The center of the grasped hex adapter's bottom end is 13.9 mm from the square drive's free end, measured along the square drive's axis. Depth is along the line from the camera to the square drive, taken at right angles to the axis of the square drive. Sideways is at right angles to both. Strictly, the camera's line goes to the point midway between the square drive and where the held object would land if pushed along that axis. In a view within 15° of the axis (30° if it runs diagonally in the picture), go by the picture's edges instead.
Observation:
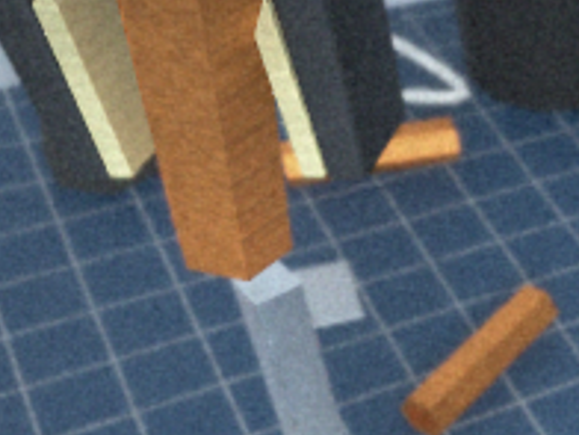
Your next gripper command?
Tilt the grasped hex adapter's tail end 4 degrees to the left and 18 degrees away from the viewer, pivoting on its leading end. Roll it 13 degrees clockwise, as seen from its tail end. Move the grasped hex adapter 1.9 mm to the right and 7.4 mm away from the viewer. Then slide it straight on.
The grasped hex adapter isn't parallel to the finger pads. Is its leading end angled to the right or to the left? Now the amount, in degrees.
Left, 19 degrees
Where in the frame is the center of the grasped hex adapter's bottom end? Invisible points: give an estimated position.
(233, 237)
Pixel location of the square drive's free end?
(266, 281)
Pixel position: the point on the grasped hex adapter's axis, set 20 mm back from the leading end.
(213, 130)
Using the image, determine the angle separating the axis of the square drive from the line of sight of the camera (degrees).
50 degrees
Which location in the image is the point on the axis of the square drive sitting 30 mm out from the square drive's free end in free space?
(203, 82)
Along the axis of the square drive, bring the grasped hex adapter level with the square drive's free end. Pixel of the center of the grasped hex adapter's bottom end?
(262, 322)
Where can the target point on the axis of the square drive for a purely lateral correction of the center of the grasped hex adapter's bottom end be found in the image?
(239, 196)
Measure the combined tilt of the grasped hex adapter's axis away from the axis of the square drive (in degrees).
18 degrees
